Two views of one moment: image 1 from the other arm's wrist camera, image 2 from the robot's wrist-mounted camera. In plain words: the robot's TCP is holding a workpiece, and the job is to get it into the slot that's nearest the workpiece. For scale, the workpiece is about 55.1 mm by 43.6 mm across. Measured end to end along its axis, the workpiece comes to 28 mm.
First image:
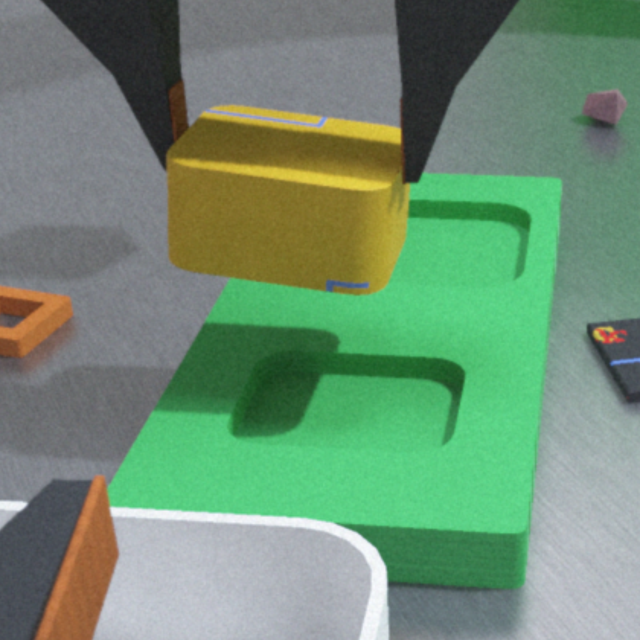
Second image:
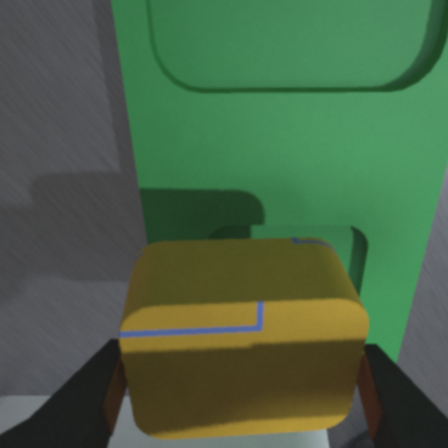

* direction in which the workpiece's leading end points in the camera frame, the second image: [-0.09, -0.56, 0.82]
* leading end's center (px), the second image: (236, 305)
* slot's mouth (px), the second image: (284, 280)

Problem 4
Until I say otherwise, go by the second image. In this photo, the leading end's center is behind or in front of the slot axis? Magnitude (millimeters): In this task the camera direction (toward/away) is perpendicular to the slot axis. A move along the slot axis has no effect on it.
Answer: 16 mm in front

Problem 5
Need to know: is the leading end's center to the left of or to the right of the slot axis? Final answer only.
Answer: left

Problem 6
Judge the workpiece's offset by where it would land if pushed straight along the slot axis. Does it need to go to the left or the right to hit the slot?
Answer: right
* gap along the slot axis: 35 mm
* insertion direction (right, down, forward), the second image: [0.01, -0.57, 0.82]
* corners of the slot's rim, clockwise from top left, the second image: (203, 225), (372, 224), (354, 327), (210, 327)
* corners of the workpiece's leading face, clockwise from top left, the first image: (211, 199), (410, 227), (381, 300), (158, 267)
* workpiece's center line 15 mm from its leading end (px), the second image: (241, 340)
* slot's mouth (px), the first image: (350, 398)
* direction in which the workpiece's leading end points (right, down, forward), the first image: [-0.09, 0.88, 0.47]
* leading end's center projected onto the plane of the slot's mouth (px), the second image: (239, 243)
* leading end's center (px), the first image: (291, 246)
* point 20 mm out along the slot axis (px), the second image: (288, 314)

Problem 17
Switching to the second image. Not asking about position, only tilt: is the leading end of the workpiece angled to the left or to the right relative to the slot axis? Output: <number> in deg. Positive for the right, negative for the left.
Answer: -5.7

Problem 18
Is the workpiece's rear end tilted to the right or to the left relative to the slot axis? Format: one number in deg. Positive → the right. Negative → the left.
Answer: 5.7

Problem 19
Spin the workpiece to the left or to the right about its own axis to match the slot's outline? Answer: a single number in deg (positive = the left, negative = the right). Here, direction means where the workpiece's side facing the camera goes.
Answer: 1.3
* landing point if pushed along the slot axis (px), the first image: (300, 364)
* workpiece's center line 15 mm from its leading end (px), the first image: (293, 192)
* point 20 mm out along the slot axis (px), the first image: (346, 330)

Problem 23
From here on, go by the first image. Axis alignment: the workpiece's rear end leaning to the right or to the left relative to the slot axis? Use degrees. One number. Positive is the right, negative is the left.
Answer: 5.7

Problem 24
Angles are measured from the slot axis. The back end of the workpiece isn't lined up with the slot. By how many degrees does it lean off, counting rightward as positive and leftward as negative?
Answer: +5.7°

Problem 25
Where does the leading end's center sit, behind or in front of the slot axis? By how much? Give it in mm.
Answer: 19 mm behind
